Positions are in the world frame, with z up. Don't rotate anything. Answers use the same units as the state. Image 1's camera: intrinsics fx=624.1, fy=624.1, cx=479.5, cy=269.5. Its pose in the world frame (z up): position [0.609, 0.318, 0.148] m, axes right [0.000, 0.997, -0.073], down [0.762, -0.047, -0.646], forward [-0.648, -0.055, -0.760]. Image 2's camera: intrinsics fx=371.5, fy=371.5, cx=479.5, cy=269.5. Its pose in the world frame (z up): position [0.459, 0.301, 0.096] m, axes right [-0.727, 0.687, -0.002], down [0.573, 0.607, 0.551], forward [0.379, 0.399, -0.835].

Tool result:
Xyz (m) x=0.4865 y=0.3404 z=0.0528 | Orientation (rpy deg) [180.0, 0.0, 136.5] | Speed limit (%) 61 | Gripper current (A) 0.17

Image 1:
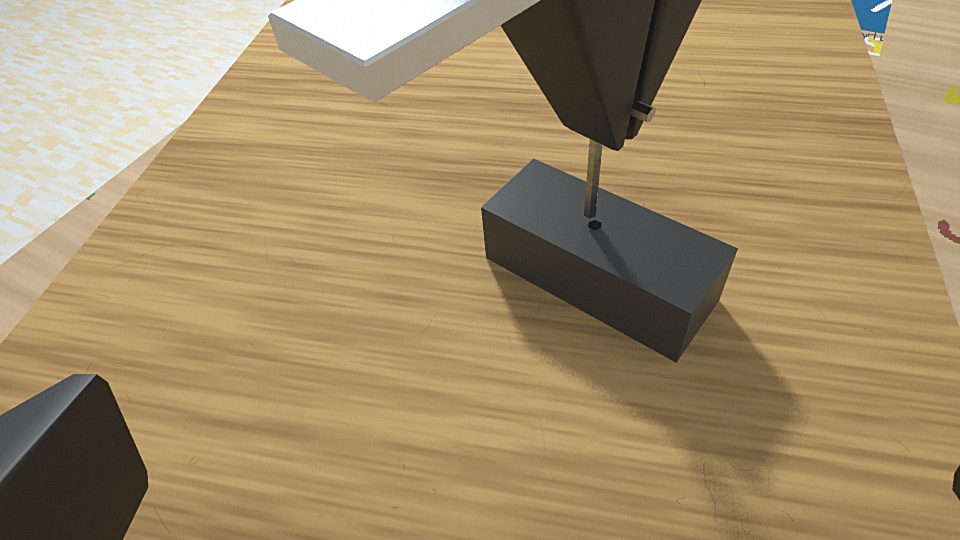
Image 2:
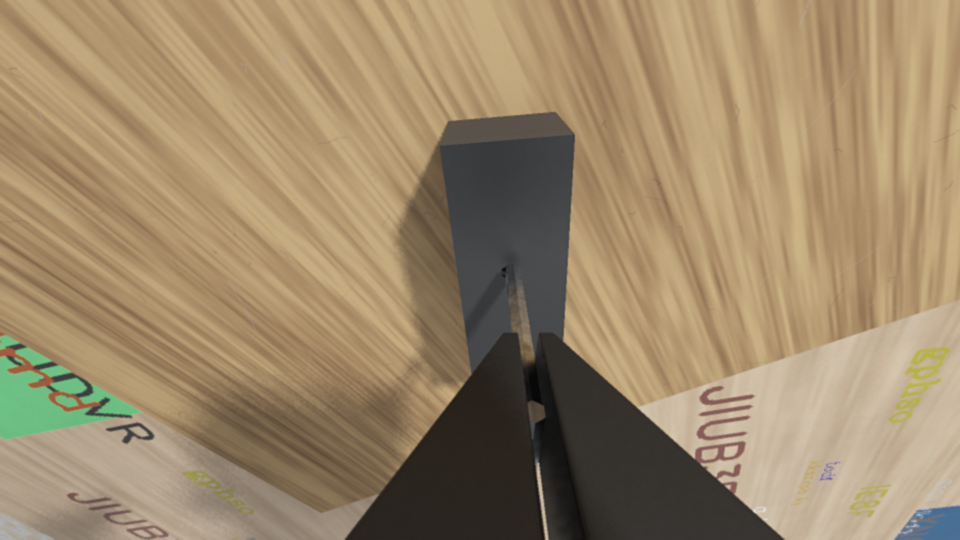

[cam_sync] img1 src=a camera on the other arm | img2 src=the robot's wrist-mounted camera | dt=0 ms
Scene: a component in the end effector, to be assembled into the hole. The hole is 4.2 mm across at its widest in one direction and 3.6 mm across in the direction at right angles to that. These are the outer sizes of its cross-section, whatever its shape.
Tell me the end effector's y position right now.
0.3404
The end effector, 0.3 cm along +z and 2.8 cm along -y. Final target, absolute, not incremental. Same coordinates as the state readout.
x=0.4865 y=0.3124 z=0.0558
